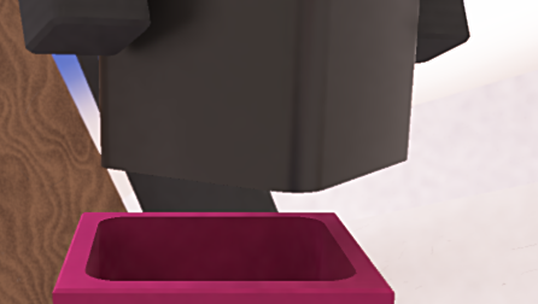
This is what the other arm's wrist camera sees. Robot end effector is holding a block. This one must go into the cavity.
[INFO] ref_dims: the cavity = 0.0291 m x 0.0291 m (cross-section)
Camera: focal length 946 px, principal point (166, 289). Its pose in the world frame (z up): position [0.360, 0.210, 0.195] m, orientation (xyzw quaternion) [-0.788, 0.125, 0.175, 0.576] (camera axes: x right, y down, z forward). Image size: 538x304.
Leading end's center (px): (256, 161)
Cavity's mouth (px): (215, 244)
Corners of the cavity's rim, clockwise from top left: (100, 216), (319, 216), (363, 281), (81, 281)
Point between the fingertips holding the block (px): (269, 46)
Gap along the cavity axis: 9.5 mm
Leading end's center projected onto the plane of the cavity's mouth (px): (254, 240)
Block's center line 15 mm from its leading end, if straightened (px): (260, 28)
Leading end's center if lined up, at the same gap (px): (216, 164)

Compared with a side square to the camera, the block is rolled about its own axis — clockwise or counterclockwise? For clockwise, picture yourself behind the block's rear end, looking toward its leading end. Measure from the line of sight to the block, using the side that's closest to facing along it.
Clockwise

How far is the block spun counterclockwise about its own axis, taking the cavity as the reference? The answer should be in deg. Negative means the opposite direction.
-36

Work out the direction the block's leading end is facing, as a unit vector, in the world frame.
[-0.42, 0.00, -0.91]

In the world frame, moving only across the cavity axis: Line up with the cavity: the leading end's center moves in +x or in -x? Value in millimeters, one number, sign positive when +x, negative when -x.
-4.3

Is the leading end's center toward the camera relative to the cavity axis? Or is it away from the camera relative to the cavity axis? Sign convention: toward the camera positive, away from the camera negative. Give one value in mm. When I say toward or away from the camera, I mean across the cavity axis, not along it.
-2.3

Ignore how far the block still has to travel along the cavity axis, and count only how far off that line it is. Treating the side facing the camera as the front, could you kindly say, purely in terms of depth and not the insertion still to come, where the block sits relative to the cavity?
Behind it
